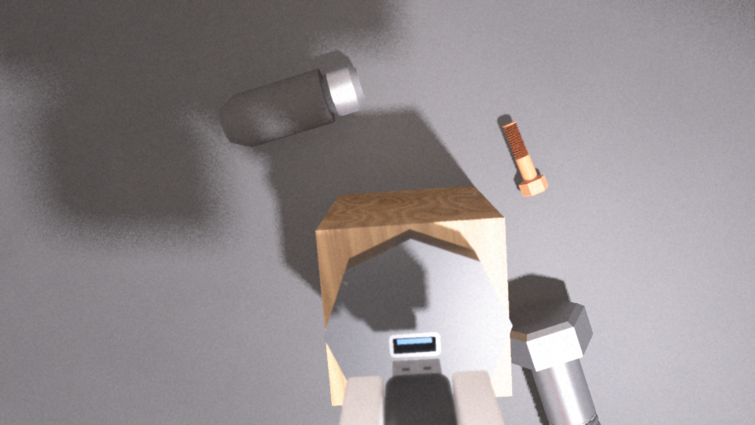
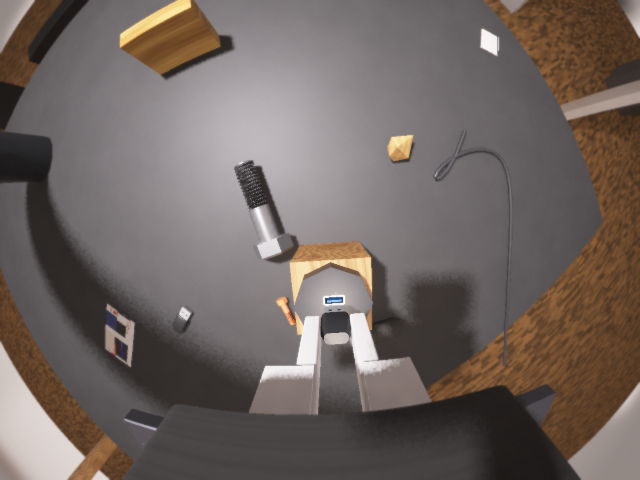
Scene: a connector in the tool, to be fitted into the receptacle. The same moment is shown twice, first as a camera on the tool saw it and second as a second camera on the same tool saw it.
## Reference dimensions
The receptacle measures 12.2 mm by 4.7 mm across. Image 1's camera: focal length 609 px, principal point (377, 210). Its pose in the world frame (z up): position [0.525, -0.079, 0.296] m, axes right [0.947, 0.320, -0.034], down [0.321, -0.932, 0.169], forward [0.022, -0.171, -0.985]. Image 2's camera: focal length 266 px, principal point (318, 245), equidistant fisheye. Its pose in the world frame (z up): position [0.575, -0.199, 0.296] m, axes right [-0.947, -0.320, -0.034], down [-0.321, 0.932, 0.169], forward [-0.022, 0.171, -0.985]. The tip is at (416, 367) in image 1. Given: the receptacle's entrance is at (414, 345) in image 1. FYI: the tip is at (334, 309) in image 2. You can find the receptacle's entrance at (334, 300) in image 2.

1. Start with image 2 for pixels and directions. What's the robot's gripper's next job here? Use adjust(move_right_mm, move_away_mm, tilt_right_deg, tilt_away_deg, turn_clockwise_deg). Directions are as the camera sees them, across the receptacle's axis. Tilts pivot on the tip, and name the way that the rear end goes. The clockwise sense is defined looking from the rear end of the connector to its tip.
adjust(0.1, -0.1, 0, 0, 0)
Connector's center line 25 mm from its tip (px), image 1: (419, 417)
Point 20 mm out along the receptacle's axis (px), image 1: (416, 376)
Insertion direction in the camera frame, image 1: [0.03, -0.17, 0.98]
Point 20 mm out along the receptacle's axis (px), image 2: (334, 312)
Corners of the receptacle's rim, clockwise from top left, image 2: (324, 297), (343, 296), (343, 302), (325, 304)
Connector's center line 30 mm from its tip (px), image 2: (336, 333)
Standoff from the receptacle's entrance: 15.1 mm
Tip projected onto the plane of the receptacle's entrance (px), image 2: (334, 300)
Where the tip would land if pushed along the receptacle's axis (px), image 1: (414, 344)
